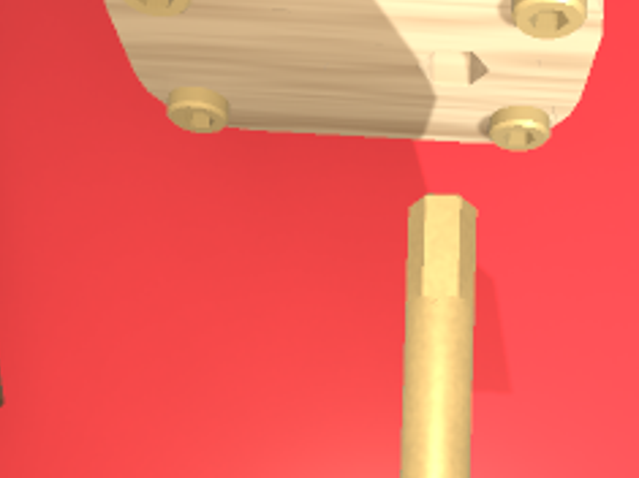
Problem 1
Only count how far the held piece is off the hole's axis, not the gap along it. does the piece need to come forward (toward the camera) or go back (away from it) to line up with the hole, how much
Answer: back, 0.8 mm

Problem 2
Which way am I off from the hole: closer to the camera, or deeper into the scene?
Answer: Closer to the camera.

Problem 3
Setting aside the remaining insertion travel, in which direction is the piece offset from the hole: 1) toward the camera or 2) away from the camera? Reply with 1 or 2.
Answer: 1
